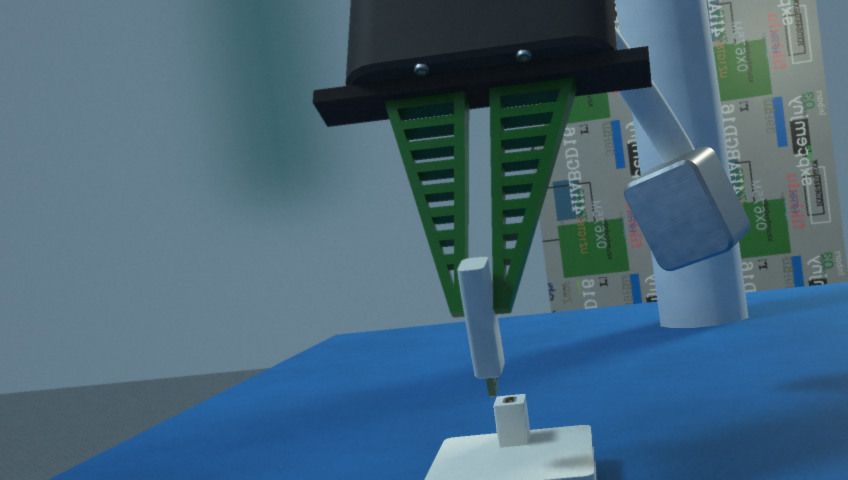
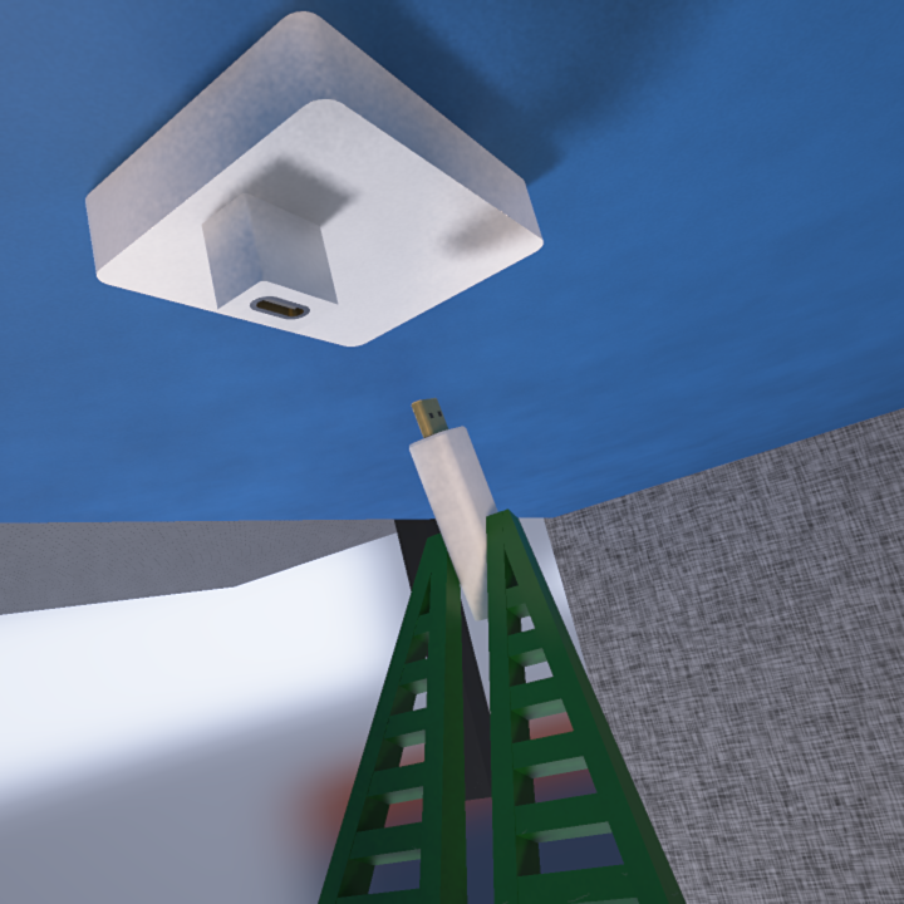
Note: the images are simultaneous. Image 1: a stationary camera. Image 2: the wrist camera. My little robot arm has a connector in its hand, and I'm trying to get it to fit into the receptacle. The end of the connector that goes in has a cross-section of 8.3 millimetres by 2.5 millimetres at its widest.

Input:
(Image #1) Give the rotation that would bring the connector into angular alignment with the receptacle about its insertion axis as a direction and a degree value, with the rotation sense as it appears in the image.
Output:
anticlockwise 5 deg
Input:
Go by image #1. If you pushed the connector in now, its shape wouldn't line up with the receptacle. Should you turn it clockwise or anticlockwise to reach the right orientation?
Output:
Turn it anticlockwise.
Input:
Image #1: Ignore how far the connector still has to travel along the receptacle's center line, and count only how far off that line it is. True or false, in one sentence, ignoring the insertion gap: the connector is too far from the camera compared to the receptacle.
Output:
False, it is not too far from the camera.
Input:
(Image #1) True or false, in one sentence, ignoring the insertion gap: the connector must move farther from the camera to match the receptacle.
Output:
True, it must move farther from the camera.
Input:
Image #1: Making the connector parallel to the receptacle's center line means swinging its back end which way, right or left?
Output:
Right
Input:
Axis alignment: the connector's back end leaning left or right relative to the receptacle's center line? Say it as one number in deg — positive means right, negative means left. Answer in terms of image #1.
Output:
-2
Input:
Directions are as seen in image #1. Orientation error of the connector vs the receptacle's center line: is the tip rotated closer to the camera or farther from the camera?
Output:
Farther
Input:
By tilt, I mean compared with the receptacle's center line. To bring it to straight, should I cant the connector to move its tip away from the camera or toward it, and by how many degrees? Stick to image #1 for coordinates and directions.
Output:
Tip toward the camera, 13°
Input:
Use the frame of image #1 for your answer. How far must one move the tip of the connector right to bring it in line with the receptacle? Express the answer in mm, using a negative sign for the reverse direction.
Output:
4.8
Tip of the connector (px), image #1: [493, 391]
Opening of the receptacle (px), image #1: [509, 399]
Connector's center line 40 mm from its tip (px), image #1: [473, 267]
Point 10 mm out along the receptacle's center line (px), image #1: [506, 370]
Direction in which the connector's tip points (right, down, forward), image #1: [0.17, 0.95, 0.25]
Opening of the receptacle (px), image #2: [280, 308]
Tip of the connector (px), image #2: [423, 400]
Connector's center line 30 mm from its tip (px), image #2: [480, 549]
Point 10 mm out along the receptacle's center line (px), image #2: [293, 369]
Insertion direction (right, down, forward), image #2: [-0.25, -0.94, 0.23]
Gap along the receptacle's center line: 10.2 mm
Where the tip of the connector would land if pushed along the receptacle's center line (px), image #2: [411, 351]
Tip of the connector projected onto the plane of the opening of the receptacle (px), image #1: [497, 424]
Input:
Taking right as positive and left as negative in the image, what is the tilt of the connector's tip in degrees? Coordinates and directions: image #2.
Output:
-7°
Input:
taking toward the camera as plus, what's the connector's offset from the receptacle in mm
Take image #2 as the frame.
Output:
-29.1 mm
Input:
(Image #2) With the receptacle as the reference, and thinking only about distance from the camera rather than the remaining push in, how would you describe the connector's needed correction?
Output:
Closer to the camera
